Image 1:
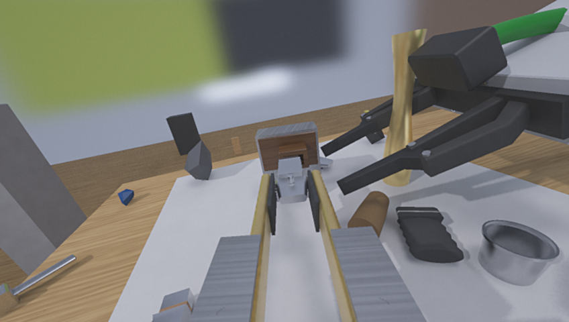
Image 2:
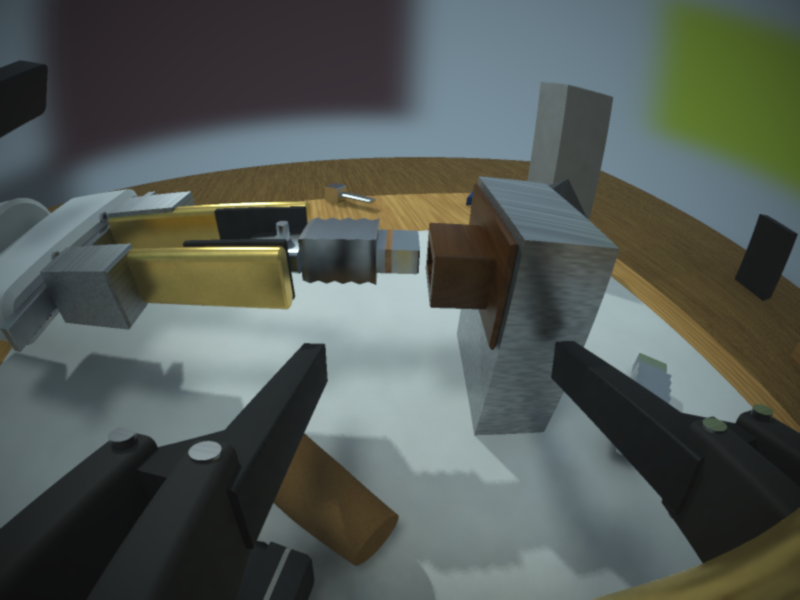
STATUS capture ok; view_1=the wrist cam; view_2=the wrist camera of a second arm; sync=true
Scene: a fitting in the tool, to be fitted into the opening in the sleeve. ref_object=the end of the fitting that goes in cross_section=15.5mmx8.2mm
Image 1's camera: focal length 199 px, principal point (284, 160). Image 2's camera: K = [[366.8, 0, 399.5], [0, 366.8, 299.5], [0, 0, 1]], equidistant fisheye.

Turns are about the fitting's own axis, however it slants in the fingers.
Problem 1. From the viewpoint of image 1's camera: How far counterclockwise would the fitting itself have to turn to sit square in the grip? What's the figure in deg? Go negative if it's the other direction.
-4
